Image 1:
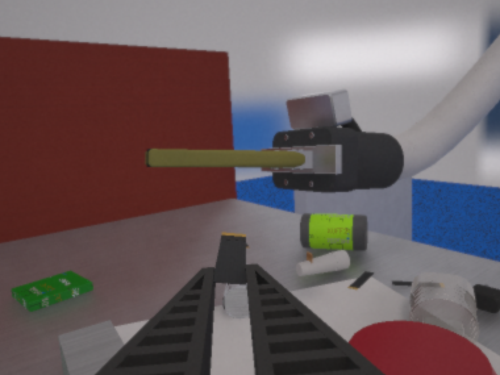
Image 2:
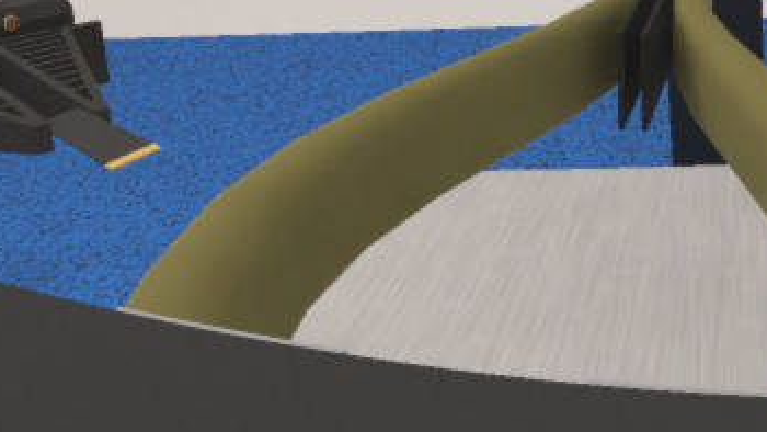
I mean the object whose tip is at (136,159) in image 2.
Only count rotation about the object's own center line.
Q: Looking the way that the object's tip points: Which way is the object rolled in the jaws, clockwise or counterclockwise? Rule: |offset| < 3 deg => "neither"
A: Clockwise

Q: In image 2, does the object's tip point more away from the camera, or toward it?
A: Toward

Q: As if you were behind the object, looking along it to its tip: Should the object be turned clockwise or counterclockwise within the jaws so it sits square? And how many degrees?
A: Counterclockwise, 8 deg

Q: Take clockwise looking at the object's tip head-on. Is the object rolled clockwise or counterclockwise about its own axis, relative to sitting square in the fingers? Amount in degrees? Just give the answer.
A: Counterclockwise, 8 deg
